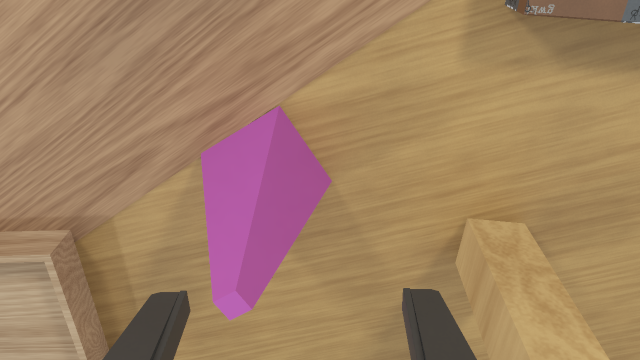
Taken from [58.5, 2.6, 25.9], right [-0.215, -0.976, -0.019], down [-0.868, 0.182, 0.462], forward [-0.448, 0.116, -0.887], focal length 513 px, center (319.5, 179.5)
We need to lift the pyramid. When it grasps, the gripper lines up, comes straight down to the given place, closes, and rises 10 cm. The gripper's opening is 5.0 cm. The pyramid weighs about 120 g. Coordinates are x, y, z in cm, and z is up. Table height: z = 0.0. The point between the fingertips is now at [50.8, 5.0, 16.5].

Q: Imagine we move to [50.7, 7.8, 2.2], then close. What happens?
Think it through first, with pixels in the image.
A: Open fingertips: [208, 116] and [309, 114]
Their height above the table: 2.2 cm
Way in: clear.
Between the pads: nothing. They close 0.6 cm to the side of it.
Answer: The fingers miss it, and close on air.

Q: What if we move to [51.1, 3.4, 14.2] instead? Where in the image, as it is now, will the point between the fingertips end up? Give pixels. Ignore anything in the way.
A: [356, 224]

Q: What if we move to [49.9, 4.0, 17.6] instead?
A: [348, 355]
